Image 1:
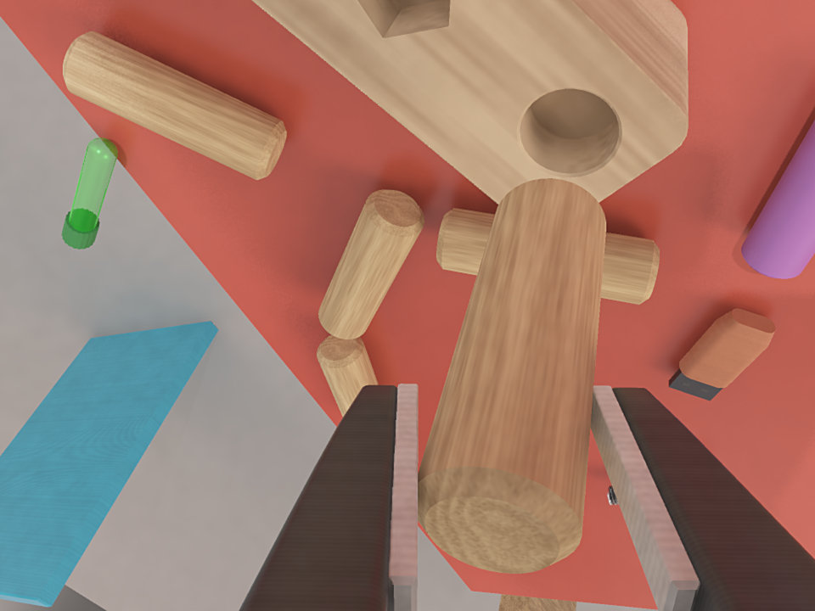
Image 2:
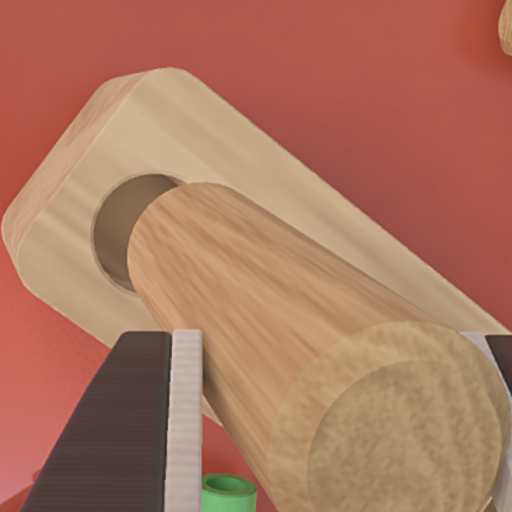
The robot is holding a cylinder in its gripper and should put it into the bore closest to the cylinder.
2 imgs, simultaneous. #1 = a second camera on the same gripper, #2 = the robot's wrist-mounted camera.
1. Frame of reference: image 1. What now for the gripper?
Tilt the cylinder's rear end 6° farther from the camera, pivoting on its tip. Move the cylinder 0.1 cm closer to the camera. Then push it straight in.
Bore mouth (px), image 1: (568, 134)
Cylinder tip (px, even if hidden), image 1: (550, 219)
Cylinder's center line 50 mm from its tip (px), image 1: (503, 466)
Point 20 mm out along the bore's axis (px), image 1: (555, 200)
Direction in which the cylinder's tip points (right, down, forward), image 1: [0.26, -0.64, 0.72]
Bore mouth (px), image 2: (155, 235)
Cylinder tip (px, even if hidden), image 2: (195, 250)
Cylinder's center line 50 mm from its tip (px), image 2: (353, 407)
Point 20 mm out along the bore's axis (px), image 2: (187, 254)
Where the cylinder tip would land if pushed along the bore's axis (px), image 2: (155, 228)
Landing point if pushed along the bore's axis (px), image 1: (566, 139)
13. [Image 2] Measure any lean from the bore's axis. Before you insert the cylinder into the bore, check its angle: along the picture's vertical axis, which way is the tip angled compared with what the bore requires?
Up
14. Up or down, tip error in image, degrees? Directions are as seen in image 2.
Up 6°
